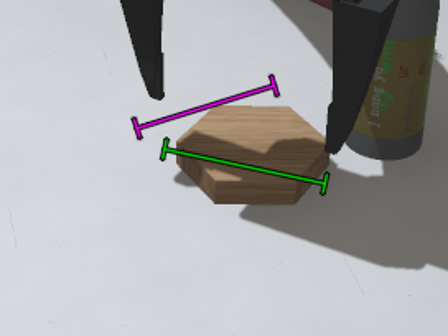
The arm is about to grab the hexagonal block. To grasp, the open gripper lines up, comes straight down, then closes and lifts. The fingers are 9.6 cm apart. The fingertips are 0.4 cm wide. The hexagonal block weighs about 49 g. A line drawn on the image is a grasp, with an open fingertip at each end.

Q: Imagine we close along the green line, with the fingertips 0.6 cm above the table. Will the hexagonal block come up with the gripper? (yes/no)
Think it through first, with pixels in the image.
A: Open fingertips: (164, 149) and (324, 183)
Way in: clear.
The fingers overlap it by 1.0 cm from their tips.
Width at the pads: 7.7 cm
Once gripped, the pads press on it about 10° from head-on.
Weight: about 49 g
Center of mass: (253, 153), 1.3 cm horizontally from the middle of where it's gripped
The pads can hold that.
Answer: yes
